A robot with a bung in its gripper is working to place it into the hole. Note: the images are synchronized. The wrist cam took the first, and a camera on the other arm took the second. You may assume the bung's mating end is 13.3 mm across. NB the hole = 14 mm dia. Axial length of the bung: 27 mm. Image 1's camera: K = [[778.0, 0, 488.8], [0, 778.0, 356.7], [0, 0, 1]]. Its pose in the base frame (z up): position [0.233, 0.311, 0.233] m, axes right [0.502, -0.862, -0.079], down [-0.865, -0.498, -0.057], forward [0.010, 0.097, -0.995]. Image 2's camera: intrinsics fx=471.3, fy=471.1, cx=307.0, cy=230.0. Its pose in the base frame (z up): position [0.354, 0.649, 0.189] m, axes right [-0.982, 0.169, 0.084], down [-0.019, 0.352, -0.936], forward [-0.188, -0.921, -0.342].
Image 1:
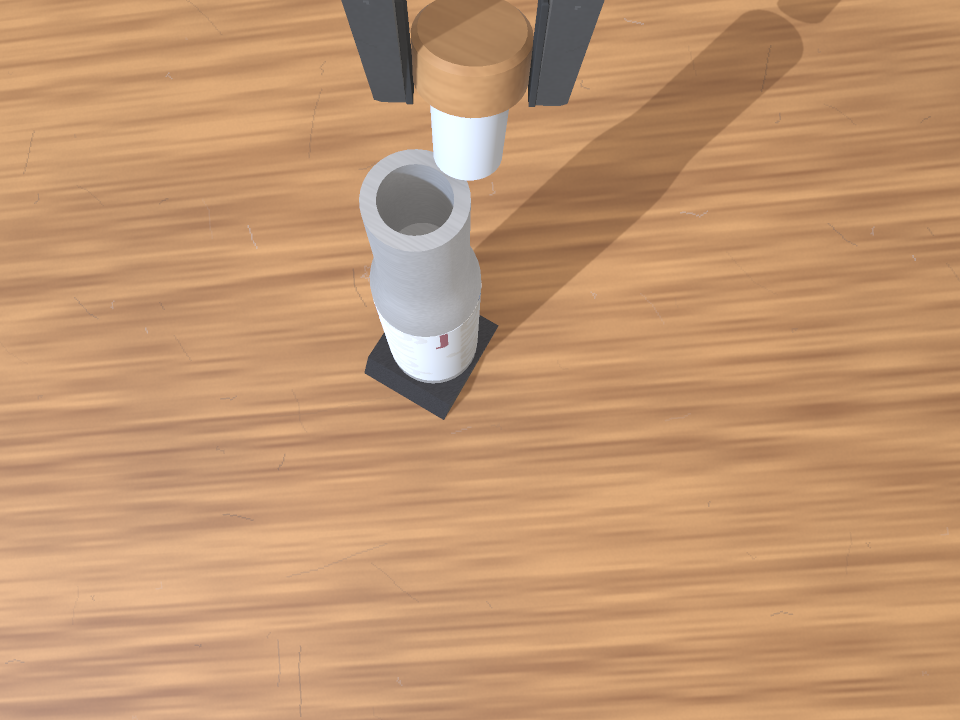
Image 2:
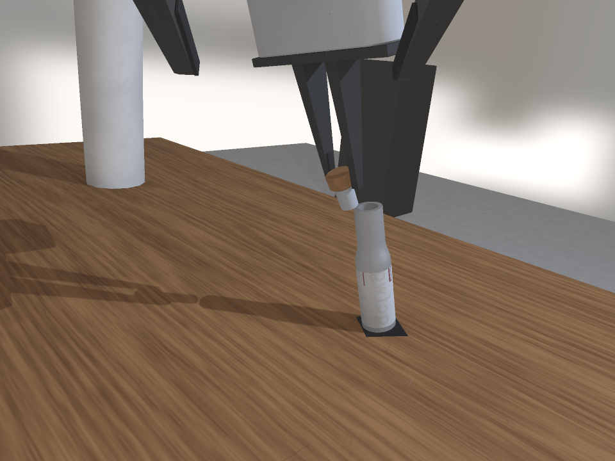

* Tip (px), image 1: [467, 154]
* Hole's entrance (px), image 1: [415, 199]
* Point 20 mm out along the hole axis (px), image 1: [407, 142]
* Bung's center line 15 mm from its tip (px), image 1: [470, 89]
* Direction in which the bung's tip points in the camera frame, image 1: [-0.05, 0.48, 0.88]
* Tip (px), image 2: [349, 205]
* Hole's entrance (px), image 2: [367, 206]
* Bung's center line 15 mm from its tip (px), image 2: [343, 187]
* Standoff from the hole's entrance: 1.7 mm
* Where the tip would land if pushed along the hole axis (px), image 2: [349, 208]
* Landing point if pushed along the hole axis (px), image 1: [467, 158]
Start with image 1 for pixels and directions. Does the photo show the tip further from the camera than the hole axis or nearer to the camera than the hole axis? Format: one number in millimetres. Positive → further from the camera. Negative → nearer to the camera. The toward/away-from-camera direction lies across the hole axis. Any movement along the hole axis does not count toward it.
+7.6
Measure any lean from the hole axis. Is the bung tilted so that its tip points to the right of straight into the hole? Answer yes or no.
no
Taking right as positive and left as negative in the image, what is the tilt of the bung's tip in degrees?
-2°
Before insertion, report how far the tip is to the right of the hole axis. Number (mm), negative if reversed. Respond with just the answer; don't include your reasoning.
+9.9
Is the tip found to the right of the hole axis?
Yes
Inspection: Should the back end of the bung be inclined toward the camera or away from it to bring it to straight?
The back end should be inclined 14° toward the camera.
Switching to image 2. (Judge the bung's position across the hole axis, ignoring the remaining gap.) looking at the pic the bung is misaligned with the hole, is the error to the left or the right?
to the left
